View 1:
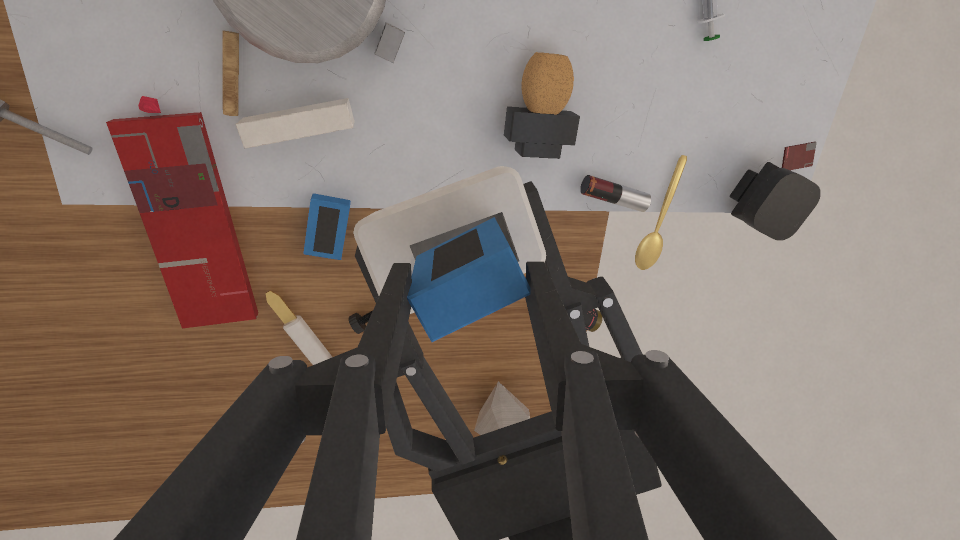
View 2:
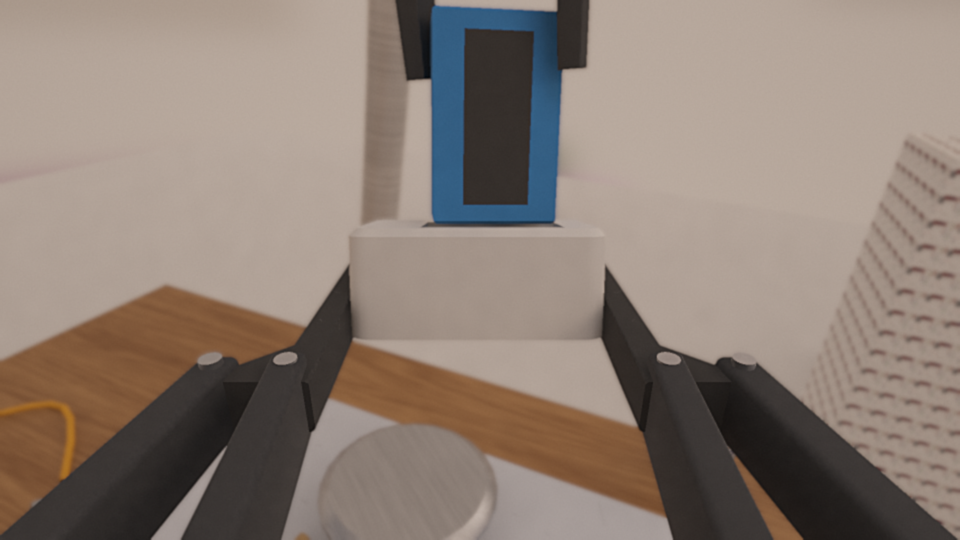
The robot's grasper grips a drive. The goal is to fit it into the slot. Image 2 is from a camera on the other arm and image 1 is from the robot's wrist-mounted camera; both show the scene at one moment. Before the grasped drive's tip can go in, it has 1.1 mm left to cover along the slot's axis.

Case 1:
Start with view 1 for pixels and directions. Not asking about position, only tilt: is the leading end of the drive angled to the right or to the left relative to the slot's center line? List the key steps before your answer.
Leading end at [464, 254]
50 mm back along its center line: [469, 293]
If it were straight, that would be at [463, 285]
The difference has a component of 6.2 px to the right
At about 3.53 px/mm, that's 6.2 / 3.53 = 1.8 mm
Its rear end leans asin(1.8 / 50) = 2° that way, so its leading end points to the left
So: Left
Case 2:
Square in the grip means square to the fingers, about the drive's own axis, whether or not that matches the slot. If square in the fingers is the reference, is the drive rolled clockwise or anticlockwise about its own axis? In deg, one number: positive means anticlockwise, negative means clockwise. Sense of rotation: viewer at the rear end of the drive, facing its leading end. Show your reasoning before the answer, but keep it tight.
Across its leading end, its midline runs from [428, 272] to [501, 235]
Square in the fingers, that would run from [423, 254] to [505, 253]
So it's rolled about 26° anticlockwise
So: +26
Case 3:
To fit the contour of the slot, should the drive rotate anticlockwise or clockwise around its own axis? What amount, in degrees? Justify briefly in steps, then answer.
Across its leading end, its midline runs from [428, 272] to [501, 235]
Matched to the slot, that would run from [426, 267] to [502, 240]
So it's rolled about 7° anticlockwise
So: 7° clockwise
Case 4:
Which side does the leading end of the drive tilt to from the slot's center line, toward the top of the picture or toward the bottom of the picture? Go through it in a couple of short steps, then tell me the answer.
Leading end at [464, 254]
50 mm back along its center line: [469, 293]
If it were straight, that would be at [463, 285]
The difference has a component of 9.0 px toward the bottom of the picture
At about 3.42 px/mm, that's 9.0 / 3.42 = 2.6 mm
Its rear end leans asin(2.6 / 50) = 3° that way, so its leading end points toward the top of the picture
So: Up
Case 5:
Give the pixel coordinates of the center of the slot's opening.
[464, 253]
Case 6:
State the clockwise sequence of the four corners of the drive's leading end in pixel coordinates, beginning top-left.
[419, 256], [493, 219], [508, 251], [436, 287]
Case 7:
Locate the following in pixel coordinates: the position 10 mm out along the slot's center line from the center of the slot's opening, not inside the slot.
[464, 258]
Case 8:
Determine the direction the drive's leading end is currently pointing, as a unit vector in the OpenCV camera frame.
[-0.05, -0.26, 0.96]
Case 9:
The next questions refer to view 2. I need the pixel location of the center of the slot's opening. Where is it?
[491, 224]
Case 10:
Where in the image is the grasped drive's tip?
[490, 220]
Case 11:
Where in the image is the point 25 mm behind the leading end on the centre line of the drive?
[492, 126]
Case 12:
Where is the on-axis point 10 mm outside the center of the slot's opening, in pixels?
[491, 187]
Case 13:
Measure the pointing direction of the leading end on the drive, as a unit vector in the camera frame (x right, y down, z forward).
[-0.02, 0.97, 0.22]
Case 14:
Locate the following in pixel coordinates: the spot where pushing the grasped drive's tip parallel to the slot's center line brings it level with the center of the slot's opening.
[490, 224]
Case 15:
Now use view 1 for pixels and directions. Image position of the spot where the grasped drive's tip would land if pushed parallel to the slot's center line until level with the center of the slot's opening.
[464, 253]
